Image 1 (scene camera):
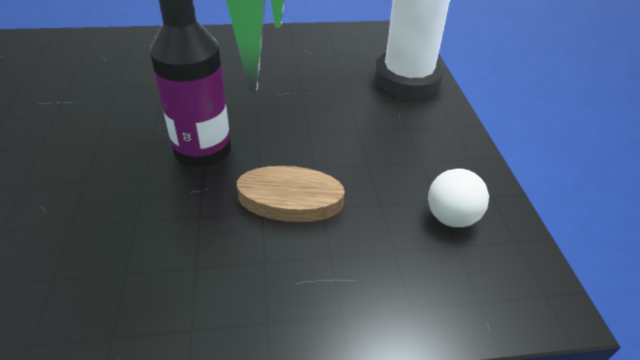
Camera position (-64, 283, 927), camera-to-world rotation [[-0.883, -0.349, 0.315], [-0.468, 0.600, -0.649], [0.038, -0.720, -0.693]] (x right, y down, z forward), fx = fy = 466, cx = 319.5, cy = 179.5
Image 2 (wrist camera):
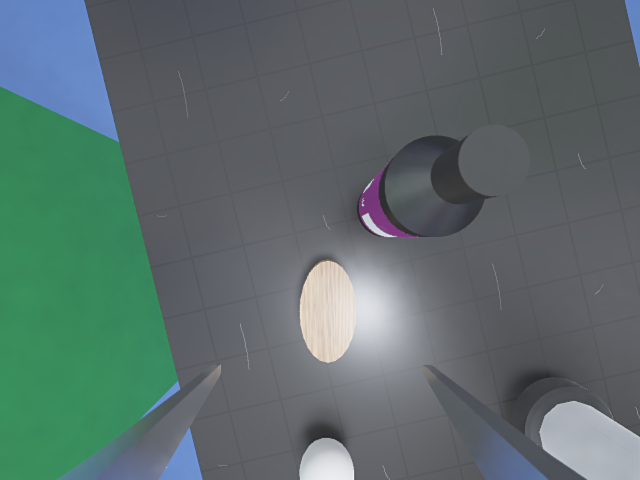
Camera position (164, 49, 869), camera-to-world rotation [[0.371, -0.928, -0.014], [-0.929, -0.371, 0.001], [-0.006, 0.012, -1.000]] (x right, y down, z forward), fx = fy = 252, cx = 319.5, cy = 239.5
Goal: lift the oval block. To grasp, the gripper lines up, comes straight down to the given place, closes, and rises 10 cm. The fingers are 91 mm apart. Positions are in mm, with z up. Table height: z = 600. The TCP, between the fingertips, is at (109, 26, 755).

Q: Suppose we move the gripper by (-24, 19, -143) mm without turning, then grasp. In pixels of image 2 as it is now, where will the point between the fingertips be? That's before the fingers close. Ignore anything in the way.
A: (295, 309)

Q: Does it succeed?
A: No.

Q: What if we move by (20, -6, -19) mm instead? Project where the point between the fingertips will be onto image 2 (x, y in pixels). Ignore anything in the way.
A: (347, 319)

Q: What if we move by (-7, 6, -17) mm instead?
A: (305, 360)

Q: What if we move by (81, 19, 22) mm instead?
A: (356, 173)

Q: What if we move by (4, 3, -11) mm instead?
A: (318, 347)
